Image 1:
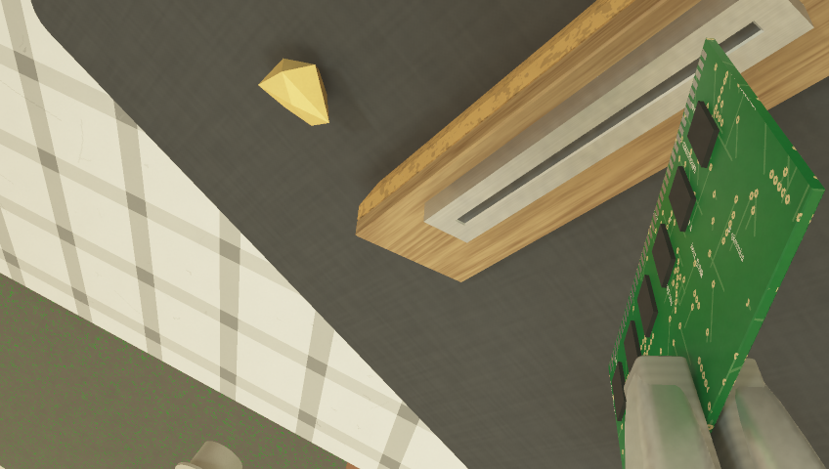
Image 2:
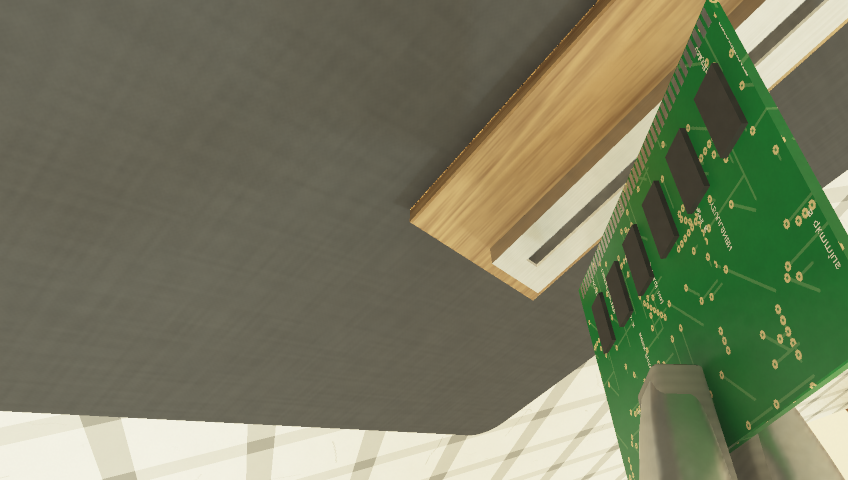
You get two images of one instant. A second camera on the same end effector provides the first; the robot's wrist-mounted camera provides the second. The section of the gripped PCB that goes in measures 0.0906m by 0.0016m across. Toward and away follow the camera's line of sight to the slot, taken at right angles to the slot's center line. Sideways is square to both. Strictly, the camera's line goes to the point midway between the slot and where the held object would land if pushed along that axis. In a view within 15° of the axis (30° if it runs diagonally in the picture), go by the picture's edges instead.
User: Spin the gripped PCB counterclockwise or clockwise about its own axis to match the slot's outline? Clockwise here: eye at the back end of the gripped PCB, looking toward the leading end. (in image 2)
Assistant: Clockwise
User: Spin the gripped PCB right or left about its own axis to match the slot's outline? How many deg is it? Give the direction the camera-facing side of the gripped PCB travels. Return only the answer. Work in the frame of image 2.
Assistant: Right, 37 deg
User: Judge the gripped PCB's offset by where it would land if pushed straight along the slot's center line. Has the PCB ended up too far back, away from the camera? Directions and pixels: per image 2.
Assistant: No
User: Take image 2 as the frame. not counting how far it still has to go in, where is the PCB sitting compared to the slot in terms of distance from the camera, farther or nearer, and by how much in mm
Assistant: nearer, 11 mm
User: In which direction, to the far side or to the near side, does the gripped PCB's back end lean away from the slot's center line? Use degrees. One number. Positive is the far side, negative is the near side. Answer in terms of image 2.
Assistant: +20
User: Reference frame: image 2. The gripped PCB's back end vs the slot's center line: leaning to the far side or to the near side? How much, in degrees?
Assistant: Far side, 20 deg
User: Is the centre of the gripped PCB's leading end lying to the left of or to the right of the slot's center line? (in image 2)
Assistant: Left
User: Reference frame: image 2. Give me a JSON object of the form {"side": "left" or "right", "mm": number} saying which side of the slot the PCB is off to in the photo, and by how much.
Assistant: {"side": "left", "mm": 11}
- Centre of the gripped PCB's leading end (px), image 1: (651, 230)
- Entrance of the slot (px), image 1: (580, 143)
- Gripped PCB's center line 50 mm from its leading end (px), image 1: (697, 395)
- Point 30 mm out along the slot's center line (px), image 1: (592, 243)
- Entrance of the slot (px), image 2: (662, 142)
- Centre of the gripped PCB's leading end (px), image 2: (628, 182)
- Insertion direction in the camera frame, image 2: [-0.01, -0.57, 0.82]
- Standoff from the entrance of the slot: 24 mm
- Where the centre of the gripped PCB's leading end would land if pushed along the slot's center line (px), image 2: (603, 133)
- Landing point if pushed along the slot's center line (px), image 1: (637, 152)
